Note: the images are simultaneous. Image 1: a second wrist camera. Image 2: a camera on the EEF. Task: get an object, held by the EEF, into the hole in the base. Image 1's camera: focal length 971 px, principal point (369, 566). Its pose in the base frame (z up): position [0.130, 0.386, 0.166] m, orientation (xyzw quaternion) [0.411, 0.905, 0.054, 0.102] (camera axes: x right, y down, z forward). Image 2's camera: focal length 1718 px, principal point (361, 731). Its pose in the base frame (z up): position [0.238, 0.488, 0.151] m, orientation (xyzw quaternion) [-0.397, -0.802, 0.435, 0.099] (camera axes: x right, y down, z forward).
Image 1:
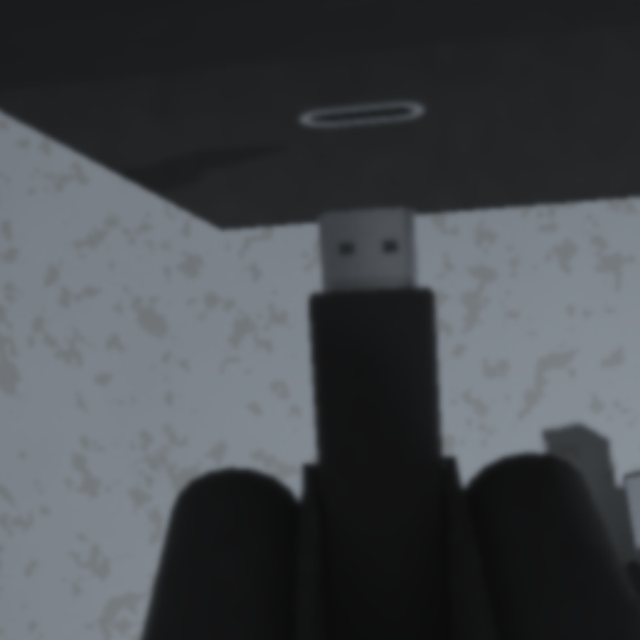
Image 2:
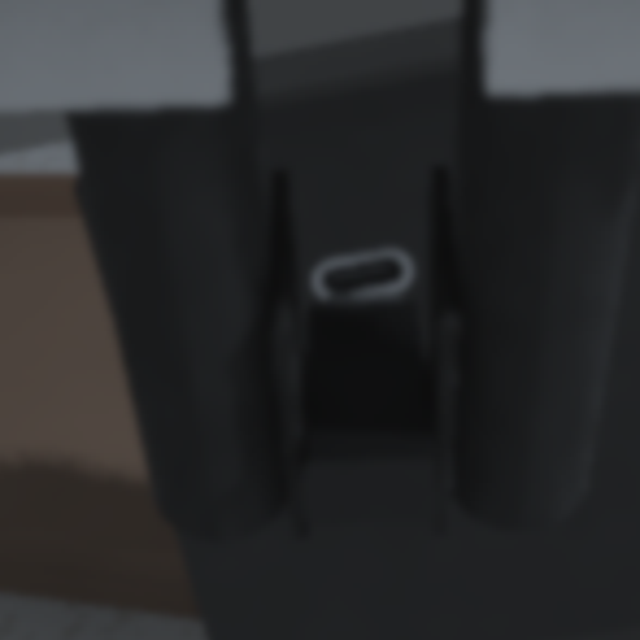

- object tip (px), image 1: (366, 211)
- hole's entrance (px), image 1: (361, 114)
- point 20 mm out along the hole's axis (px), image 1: (373, 357)
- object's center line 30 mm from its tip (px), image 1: (384, 562)
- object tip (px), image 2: (363, 304)
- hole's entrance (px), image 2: (362, 276)
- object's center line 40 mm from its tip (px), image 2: (369, 460)
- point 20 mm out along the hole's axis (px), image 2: (365, 359)
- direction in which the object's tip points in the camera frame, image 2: [-0.01, -0.53, 0.85]
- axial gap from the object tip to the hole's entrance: 7.8 mm
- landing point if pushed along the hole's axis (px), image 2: (362, 273)
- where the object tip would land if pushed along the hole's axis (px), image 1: (361, 113)
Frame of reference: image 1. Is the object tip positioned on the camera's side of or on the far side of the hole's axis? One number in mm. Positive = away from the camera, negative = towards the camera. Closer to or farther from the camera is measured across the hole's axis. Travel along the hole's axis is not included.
-0.3
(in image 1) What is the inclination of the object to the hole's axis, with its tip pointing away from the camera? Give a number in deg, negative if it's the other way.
6
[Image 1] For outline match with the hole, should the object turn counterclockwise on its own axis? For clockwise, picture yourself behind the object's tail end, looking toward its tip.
yes
